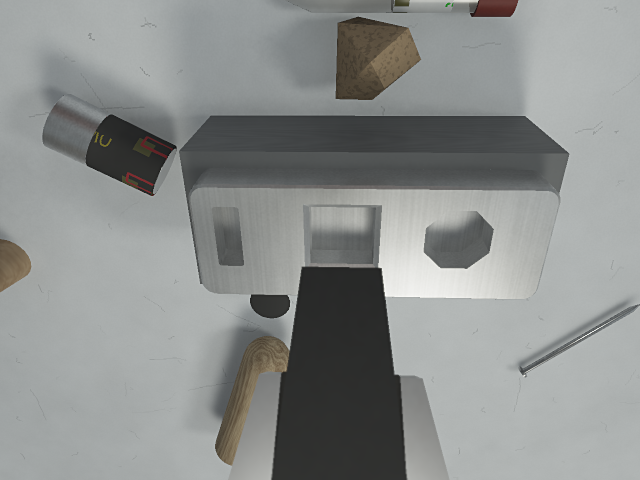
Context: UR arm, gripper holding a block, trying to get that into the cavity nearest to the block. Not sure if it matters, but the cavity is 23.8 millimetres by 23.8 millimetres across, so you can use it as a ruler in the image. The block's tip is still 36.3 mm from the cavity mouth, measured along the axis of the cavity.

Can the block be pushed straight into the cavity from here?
Yes. It's lined up and straight, so slide it straight in.
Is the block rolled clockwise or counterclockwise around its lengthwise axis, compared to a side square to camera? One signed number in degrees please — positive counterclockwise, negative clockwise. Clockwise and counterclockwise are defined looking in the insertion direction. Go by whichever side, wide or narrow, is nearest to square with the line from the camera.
0
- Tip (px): (341, 298)
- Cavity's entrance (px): (341, 239)
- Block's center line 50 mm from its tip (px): (339, 440)
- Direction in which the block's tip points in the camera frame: [0.05, -0.49, 0.87]
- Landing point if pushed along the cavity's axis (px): (342, 239)
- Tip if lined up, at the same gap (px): (341, 298)
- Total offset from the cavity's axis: 0.1 mm
